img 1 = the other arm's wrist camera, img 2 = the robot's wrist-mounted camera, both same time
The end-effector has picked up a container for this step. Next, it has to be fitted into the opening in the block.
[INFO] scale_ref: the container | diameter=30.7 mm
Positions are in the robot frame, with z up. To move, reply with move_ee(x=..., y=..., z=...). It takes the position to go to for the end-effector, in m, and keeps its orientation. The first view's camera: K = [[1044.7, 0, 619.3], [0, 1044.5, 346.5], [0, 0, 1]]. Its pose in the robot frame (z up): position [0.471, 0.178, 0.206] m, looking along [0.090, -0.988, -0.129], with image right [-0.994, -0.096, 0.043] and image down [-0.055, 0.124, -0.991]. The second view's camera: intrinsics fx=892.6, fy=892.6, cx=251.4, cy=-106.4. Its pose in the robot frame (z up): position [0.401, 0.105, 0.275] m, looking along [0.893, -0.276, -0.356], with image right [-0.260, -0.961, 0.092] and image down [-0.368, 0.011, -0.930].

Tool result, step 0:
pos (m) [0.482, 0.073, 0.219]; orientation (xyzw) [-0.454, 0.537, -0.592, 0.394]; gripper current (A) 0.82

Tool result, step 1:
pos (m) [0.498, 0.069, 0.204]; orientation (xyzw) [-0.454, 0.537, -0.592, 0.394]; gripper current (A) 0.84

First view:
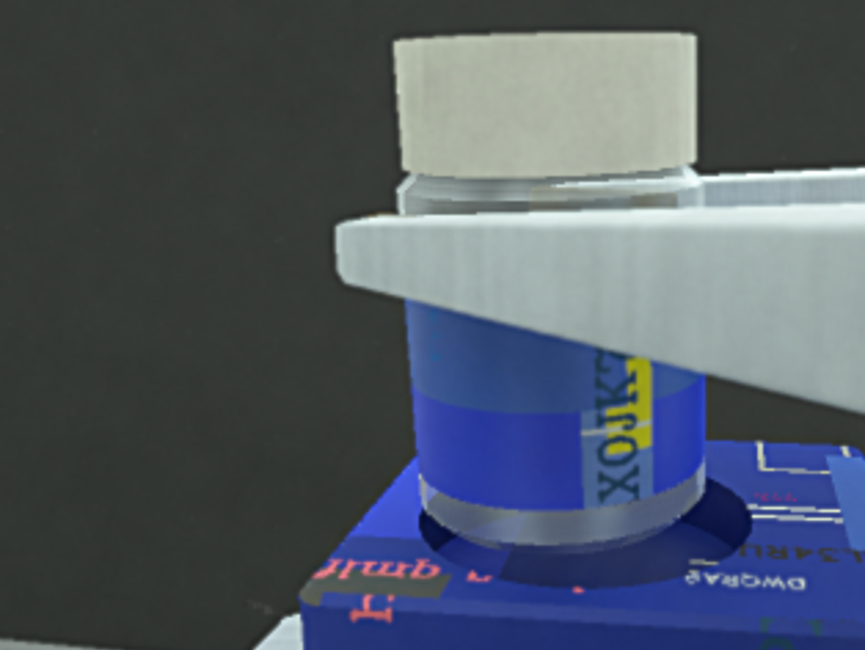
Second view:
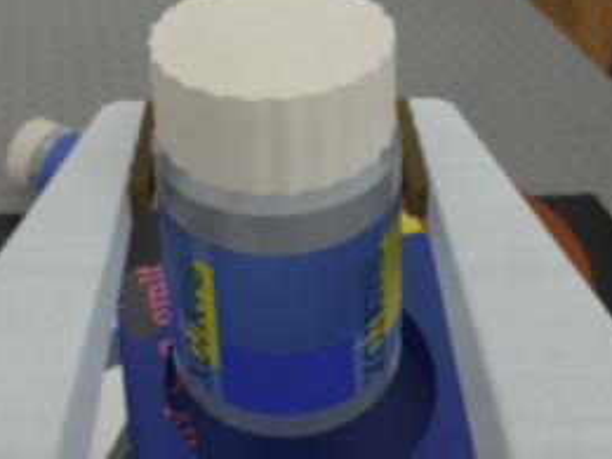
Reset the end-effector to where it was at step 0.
move_ee(x=0.482, y=0.073, z=0.219)
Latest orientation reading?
[-0.454, 0.537, -0.592, 0.394]
